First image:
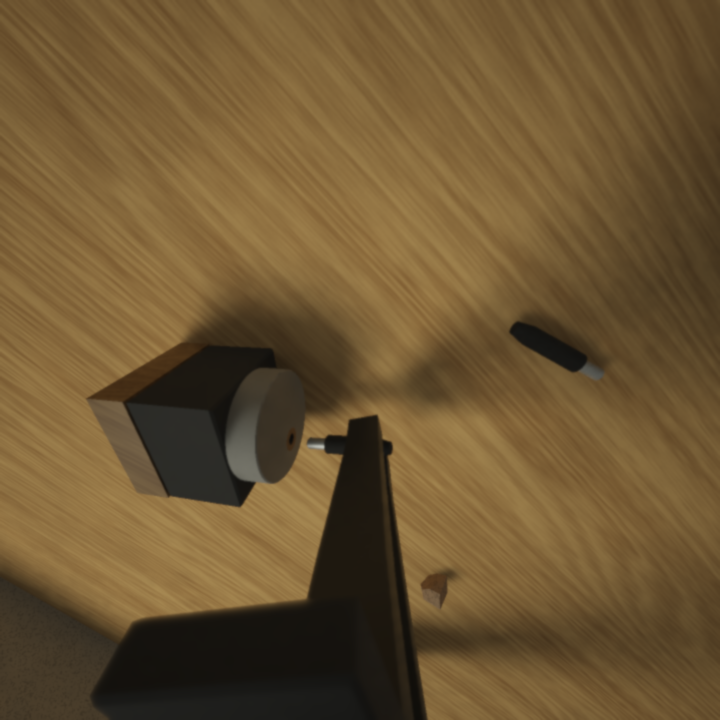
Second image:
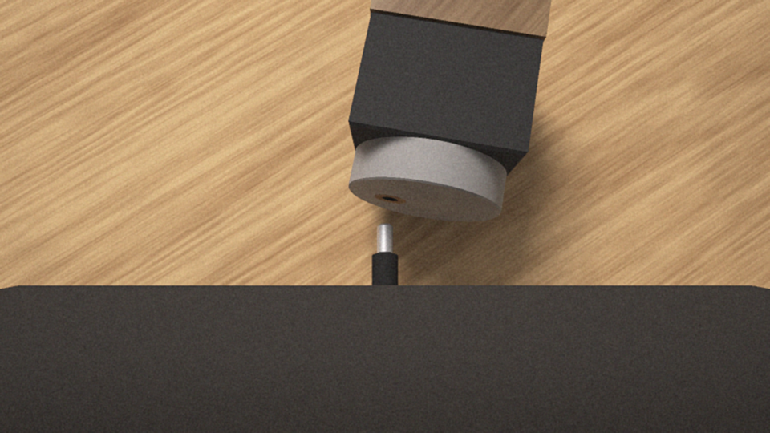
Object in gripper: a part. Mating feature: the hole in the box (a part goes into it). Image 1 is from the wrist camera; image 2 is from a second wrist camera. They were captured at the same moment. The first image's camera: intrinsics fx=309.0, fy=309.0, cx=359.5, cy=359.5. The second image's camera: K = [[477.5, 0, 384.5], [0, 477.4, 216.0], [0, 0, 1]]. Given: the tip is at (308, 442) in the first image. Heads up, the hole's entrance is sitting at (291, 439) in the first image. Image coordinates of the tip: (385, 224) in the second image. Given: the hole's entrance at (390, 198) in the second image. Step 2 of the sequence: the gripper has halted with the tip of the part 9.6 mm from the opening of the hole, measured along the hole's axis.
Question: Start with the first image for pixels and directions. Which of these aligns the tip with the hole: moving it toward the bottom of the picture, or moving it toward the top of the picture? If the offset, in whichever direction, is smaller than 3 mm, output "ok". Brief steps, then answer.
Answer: Tip at (308, 442), hole at (291, 439)
Gap along the axis ≈ 9.6 mm
Pushed straight in, it lands at (290, 440)
Its miss has a component of 1.8 px toward the bottom of the picture
Scale that way ≈ 2.08 px/mm
Offset = 1.8 / 2.08 = 0.9 mm
Answer: ok
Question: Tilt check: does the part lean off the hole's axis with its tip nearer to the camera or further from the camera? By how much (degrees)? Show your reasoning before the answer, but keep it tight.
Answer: If it were straight, the part would be seen about 71° from end-on
It's seen about 58° from end-on
Its tail end leans 71 - 58 = 13° nearer to the camera, so its tip points further from the camera
Answer: 13 degrees further
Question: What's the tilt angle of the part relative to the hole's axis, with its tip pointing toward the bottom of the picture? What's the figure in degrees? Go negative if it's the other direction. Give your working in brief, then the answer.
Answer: Tip at (308, 442)
30 mm back along its center line: (365, 446)
If it were straight, that would be at (368, 449)
The difference has a component of 2.4 px toward the top of the picture
At about 2.24 px/mm, that's 2.4 / 2.24 = 1.1 mm
Its tail end leans asin(1.1 / 30) = 2° that way, so its tip points toward the bottom of the picture
Answer: +2
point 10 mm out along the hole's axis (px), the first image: (310, 441)
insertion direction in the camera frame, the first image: [-0.98, -0.05, 0.19]
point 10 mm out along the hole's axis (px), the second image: (384, 226)
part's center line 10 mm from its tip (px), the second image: (385, 252)
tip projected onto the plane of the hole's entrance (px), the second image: (390, 198)
